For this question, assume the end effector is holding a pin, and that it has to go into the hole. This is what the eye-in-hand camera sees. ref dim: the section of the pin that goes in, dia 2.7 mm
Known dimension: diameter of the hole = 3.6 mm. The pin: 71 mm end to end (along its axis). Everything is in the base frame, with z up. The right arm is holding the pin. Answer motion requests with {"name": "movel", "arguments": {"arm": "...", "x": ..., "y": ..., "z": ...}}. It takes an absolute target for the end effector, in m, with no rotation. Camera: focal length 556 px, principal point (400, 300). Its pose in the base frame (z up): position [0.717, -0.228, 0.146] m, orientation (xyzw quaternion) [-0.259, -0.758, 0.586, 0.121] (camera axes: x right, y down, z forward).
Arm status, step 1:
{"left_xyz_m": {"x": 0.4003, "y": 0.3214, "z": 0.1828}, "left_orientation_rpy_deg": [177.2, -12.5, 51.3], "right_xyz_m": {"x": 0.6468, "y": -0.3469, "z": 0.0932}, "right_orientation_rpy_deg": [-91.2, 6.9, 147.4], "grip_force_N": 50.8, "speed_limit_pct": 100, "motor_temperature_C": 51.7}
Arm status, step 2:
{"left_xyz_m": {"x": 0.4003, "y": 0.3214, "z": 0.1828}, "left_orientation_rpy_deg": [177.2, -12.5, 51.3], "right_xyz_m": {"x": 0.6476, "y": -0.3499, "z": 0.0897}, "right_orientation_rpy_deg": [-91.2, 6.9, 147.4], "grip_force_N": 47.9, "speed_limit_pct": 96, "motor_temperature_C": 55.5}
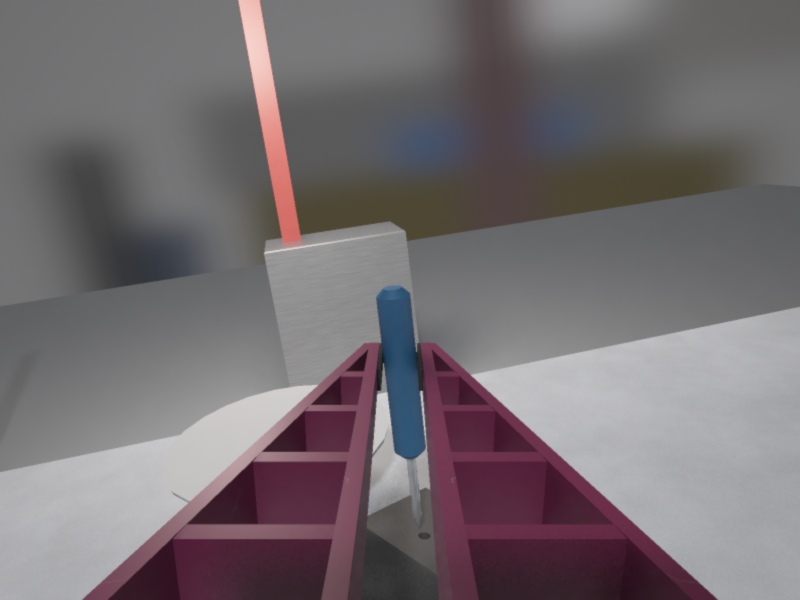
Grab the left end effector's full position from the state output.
{"x": 0.4003, "y": 0.3214, "z": 0.1828}

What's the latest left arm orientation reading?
[177.2, -12.5, 51.3]

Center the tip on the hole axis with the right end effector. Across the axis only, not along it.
{"name": "movel", "arguments": {"arm": "right", "x": 0.6452, "y": -0.3504, "z": 0.0893}}

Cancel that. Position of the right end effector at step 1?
{"x": 0.6468, "y": -0.3469, "z": 0.0932}

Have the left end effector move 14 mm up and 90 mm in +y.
{"name": "movel", "arguments": {"arm": "left", "x": 0.4003, "y": 0.4114, "z": 0.1968}}
